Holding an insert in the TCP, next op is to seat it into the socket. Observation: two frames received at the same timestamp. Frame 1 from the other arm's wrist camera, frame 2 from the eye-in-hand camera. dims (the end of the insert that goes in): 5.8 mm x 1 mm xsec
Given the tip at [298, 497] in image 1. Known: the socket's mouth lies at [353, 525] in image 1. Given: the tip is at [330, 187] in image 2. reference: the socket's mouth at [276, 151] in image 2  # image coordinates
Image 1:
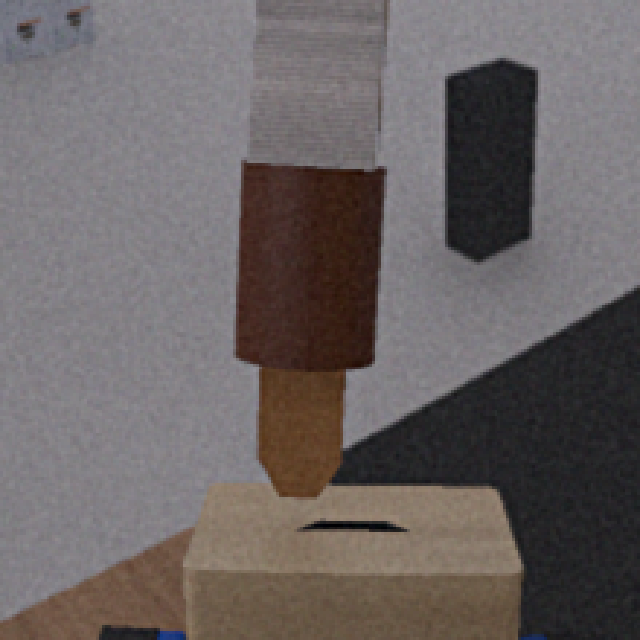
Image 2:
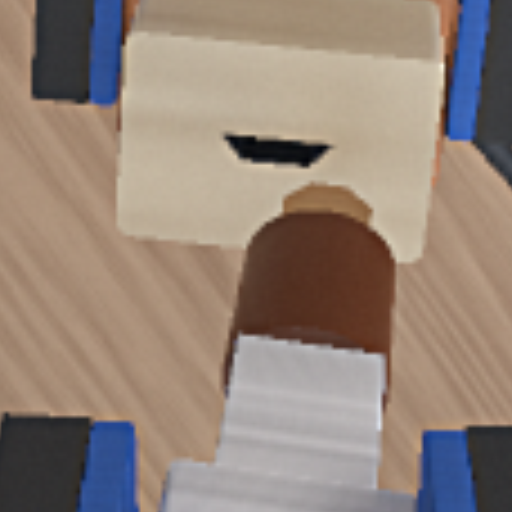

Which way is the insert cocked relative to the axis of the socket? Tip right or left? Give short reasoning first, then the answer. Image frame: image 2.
Tip at [330, 187]
30 mm back along its center line: [295, 463]
If it were straight, that would be at [317, 453]
The difference has a component of 21.4 px left
At about 19.03 px/mm, that's 21.4 / 19.03 = 1.1 mm
Its rear end leans asin(1.1 / 30) = 2° that way, so its tip points right
So: right
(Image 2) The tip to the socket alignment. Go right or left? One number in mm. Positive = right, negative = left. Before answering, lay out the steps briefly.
Tip at [330, 187], socket at [276, 151]
Gap along the axis ≈ 1.4 mm
Pushed straight in, it lands at [330, 178]
Its miss has a component of 56.0 px right
Scale that way ≈ 14.74 px/mm
Offset = 56.0 / 14.74 = 3.8 mm
So: -3.8
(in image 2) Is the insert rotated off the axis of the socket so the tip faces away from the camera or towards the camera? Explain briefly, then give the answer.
If it were straight, the insert would be seen about 28° from end-on
It's seen about 30° from end-on
Its rear end leans 30 - 28 = 2° away from the camera, so its tip points towards the camera
So: towards
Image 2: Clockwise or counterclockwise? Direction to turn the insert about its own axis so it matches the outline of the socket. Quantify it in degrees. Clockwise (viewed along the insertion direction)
3° counterclockwise
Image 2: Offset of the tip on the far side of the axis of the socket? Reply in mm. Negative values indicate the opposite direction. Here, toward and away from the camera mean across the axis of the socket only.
+1.7
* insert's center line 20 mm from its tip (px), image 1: [311, 208]
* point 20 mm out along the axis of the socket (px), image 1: [358, 235]
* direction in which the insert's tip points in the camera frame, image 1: [-0.07, 0.99, 0.11]
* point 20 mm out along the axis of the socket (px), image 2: [259, 308]
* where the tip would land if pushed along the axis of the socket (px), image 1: [298, 515]
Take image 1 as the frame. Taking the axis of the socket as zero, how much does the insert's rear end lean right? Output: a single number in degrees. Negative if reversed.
+2
